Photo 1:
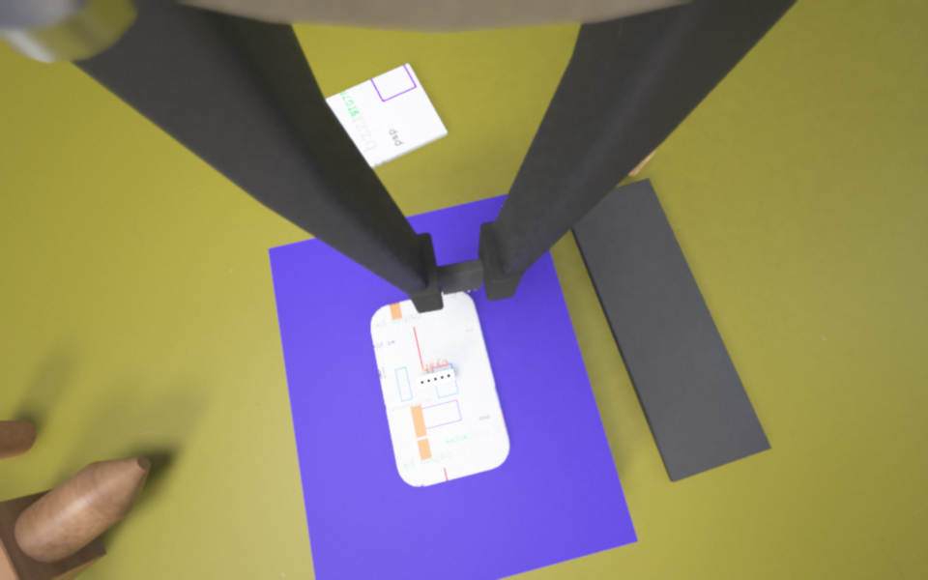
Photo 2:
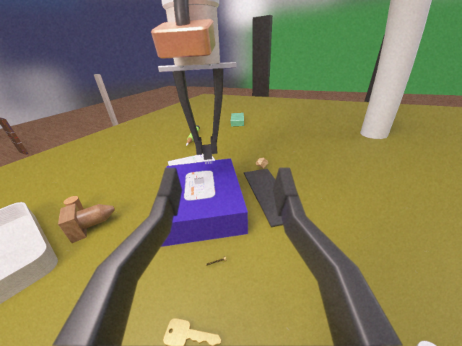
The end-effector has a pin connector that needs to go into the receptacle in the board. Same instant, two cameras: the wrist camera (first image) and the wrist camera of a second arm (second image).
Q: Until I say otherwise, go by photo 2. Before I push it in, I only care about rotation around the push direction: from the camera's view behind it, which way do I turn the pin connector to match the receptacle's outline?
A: Counterclockwise

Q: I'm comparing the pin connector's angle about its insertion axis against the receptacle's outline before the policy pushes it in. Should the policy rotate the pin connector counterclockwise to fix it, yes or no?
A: Yes.

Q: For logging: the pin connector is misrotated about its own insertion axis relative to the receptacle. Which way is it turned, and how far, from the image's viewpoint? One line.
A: clockwise 3 degrees

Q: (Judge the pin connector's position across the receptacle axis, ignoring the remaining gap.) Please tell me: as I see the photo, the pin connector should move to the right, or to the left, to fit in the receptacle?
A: To the left

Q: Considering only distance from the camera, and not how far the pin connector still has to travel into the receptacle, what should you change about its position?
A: Move it closer to the camera

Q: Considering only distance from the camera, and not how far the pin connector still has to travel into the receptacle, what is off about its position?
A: It is too far from the camera
